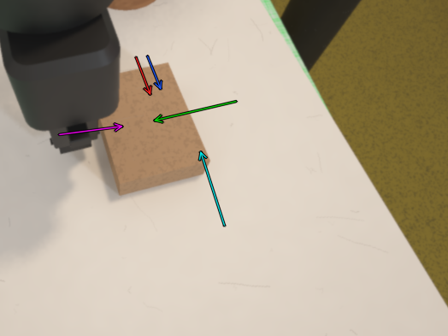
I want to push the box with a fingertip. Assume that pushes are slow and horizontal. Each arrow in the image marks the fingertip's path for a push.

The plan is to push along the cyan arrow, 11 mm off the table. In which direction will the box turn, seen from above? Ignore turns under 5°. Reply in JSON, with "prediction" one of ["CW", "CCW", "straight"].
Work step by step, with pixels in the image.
The push goes from [224, 225] to [200, 152].
In the image, it goes mostly up.
The center of mass is at [144, 126].
The push's line passes right of the center of mass.
Pushing up, right of the center of mass, turns it counterclockwise.
Answer: {"prediction": "CCW"}
